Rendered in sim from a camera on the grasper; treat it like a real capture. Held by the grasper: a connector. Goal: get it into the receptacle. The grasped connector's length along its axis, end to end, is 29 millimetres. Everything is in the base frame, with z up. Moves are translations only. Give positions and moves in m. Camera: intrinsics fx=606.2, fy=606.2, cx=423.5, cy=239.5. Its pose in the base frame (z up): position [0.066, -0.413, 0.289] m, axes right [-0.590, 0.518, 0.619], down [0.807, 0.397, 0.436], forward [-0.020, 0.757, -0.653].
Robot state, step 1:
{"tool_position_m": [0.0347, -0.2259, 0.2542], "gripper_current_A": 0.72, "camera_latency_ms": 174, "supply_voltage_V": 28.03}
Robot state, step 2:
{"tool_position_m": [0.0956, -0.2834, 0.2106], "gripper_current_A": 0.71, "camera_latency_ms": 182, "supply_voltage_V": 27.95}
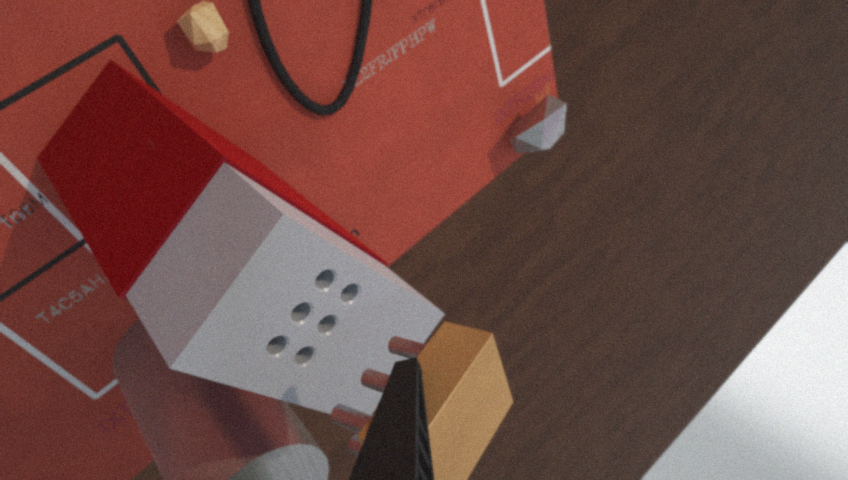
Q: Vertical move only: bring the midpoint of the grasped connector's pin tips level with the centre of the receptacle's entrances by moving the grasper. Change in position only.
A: [0.0000, 0.0000, -0.0361]
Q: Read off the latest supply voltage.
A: 27.95 V
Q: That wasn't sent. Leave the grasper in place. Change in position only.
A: [0.0000, 0.0000, 0.0000]
